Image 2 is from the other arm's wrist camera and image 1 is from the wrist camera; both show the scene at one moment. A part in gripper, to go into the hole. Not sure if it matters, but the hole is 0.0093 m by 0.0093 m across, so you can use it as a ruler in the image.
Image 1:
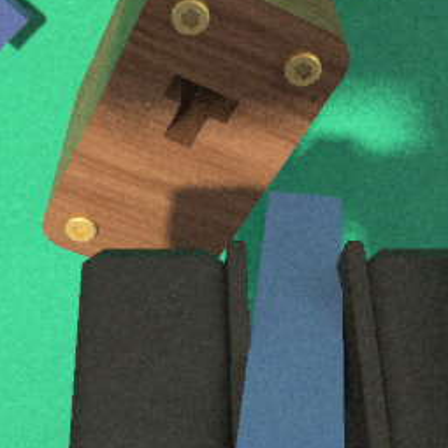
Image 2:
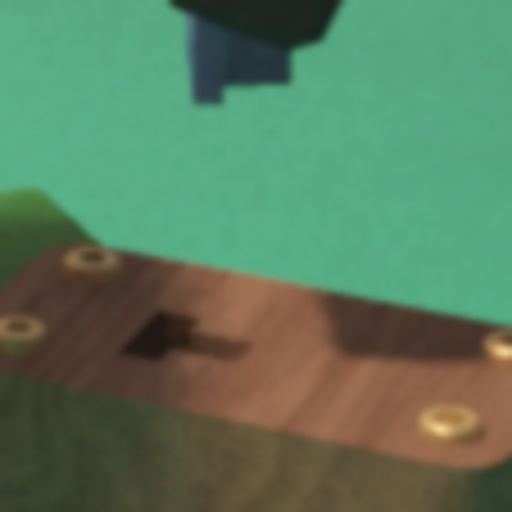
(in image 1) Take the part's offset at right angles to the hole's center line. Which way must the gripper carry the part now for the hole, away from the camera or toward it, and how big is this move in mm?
Toward the camera, 5 mm.

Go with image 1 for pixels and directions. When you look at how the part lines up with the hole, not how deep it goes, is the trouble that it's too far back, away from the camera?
Yes

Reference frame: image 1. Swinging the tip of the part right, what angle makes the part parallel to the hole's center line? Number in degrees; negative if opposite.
-7

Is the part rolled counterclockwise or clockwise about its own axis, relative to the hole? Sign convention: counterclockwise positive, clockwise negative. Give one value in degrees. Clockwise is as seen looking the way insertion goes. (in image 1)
26

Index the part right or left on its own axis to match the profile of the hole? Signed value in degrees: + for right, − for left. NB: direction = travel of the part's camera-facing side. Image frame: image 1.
26

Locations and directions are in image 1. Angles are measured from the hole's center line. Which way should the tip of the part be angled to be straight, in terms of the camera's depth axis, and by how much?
Toward the camera, 5°

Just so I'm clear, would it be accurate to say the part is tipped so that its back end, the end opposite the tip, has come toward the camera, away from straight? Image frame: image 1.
Yes
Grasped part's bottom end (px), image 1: [301, 223]
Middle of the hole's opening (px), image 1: [191, 116]
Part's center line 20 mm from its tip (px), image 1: [294, 340]
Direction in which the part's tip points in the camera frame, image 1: [0.16, -0.57, 0.81]
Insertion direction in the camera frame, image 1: [0.03, -0.63, 0.78]
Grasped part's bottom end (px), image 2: [239, 78]
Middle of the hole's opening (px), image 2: [191, 342]
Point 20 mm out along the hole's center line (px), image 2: [209, 117]
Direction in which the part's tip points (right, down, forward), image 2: [0.11, 0.75, 0.65]
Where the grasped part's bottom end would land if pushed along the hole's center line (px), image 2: [222, 275]
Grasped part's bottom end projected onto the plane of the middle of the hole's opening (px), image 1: [289, 140]
